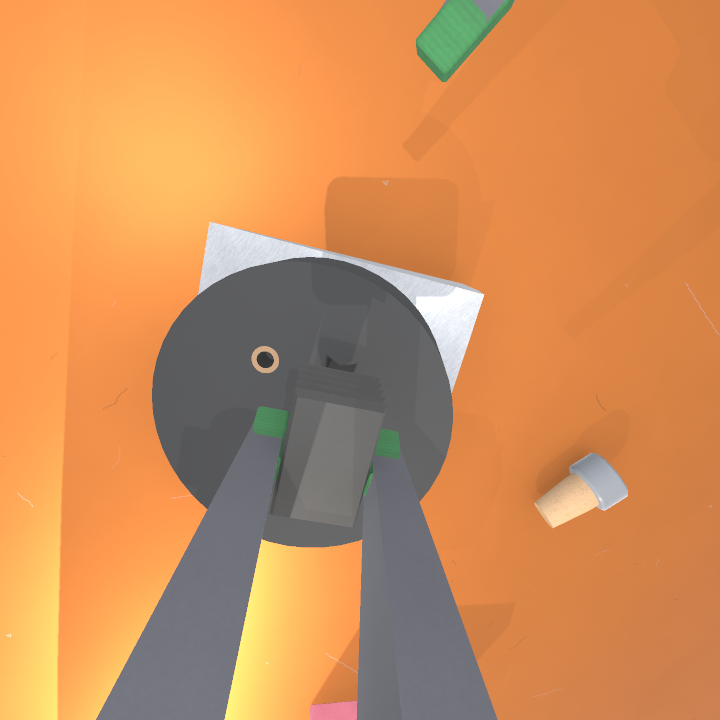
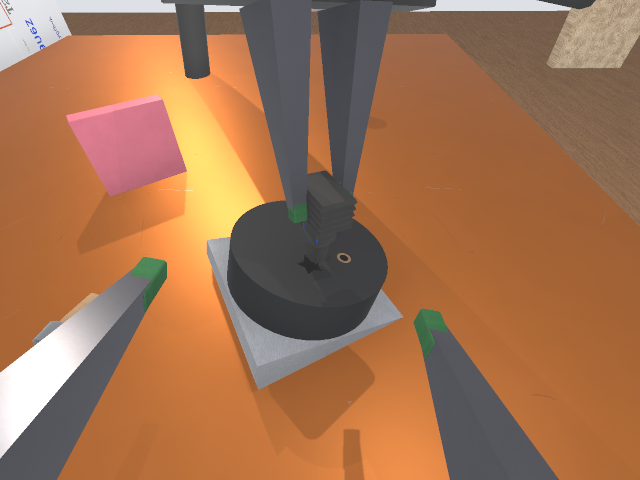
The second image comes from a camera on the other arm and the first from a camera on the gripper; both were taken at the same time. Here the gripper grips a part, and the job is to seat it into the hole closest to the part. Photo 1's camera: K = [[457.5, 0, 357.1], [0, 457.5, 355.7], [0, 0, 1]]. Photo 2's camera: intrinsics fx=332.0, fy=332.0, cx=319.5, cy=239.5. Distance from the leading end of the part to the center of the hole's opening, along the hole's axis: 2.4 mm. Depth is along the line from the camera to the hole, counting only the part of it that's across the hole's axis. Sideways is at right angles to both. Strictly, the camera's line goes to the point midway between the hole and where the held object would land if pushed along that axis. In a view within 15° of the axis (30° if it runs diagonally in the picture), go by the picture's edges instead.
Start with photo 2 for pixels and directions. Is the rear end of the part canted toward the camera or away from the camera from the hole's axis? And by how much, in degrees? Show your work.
If it were straight, the part would be seen about 50° from end-on
It's seen about 46° from end-on
Its rear end leans 50 - 46 = 4° toward the camera, so its tip points away from the camera
Answer: Toward, 4 degrees
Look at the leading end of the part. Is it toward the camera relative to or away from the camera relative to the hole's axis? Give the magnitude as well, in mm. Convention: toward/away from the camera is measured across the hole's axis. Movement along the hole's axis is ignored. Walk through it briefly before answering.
Photo 2: tip at (316, 261), hole at (310, 264)
Photo 1: tip at (328, 377), hole at (336, 379)
Let g be the gap along the axis, d the offset away from photo 2's camera, and s the offset to the right in photo 2
s ≈ 2.5 mm
In photo 2 it looks 2.7 mm out along the axis: 0.75 g + 0.66 d - 0.01 s = 2.7
In photo 1 it looks 0.8 mm out along the axis: 0.33 g + 0.82 d - 0.47 s = 0.8
Solving: g = 2.3 mm, d = 1.5 mm
Answer: Away, 1.5 mm
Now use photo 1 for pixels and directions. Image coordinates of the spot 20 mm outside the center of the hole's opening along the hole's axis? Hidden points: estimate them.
(327, 399)
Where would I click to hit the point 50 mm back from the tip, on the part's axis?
(326, 456)
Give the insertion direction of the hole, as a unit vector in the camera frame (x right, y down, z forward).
[0.09, -0.25, 0.96]
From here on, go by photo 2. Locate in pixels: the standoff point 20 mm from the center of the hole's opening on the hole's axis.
(318, 239)
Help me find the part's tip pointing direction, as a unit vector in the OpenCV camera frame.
[-0.09, 0.75, 0.65]
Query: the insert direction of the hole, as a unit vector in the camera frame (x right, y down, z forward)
[-0.24, 0.77, 0.60]
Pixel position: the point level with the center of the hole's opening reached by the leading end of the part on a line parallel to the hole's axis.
(315, 264)
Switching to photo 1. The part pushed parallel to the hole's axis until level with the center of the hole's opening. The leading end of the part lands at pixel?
(329, 375)
